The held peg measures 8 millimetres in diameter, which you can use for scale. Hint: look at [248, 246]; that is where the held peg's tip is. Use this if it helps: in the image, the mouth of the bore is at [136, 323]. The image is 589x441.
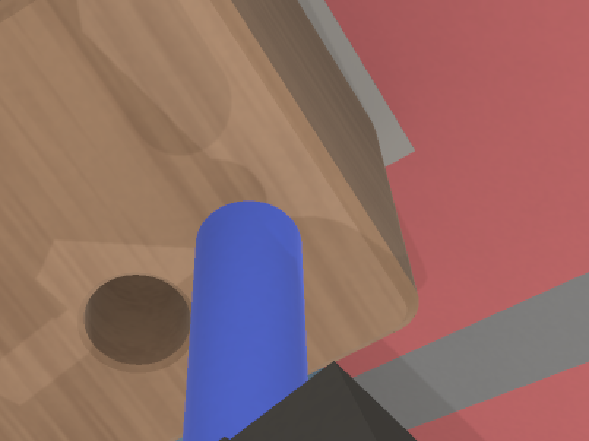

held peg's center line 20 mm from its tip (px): [246, 416]
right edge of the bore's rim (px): [190, 324]
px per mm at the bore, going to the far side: 10.1
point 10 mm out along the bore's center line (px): [132, 393]
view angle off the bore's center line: 33°
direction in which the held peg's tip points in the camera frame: [0.07, -0.57, 0.82]
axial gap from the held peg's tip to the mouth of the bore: 5.6 mm
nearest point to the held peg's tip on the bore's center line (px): [134, 361]
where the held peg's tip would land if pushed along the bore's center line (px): [246, 211]

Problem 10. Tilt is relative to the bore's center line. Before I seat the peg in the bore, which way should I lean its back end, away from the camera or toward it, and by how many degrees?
Toward the camera, by 4 degrees.

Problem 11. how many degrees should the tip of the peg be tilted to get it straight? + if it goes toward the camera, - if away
-4°

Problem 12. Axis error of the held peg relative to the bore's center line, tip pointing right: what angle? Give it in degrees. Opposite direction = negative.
2

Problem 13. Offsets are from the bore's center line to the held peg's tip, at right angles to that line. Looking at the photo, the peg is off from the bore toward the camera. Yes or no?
Yes

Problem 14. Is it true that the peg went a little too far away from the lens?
No
